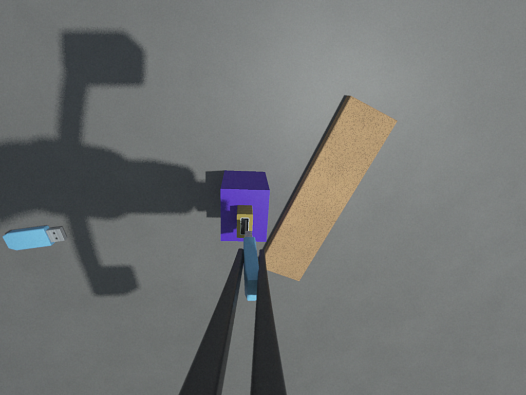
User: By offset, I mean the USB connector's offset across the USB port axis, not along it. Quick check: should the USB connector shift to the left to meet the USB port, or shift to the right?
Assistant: It should shift to the left.

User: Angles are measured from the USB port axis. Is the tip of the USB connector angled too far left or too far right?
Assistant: Too far left

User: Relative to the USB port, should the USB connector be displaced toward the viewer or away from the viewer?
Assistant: Toward the viewer

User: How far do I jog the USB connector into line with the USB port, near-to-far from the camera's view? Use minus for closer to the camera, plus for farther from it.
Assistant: -2.6 mm

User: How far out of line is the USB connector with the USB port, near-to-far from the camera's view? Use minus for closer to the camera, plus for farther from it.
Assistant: +2.6 mm
